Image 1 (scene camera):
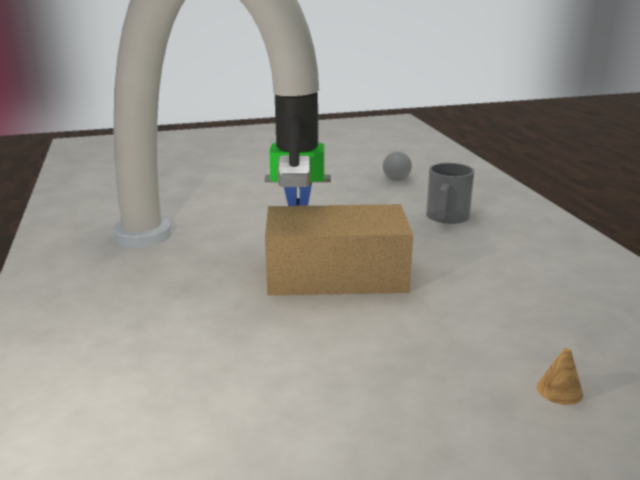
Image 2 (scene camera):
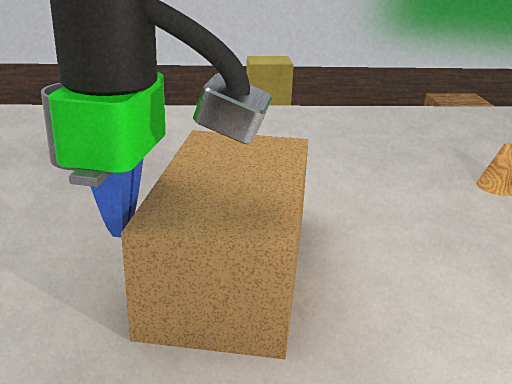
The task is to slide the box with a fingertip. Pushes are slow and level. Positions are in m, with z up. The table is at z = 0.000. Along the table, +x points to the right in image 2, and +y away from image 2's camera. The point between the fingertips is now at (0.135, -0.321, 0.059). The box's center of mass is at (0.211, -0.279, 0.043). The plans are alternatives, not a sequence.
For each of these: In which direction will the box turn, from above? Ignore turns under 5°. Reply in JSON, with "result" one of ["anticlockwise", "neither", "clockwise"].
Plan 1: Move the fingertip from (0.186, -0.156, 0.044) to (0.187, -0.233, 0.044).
{"result": "anticlockwise"}
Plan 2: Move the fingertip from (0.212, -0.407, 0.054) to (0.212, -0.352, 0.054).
{"result": "neither"}
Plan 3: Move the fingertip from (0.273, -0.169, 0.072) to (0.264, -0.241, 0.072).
{"result": "clockwise"}
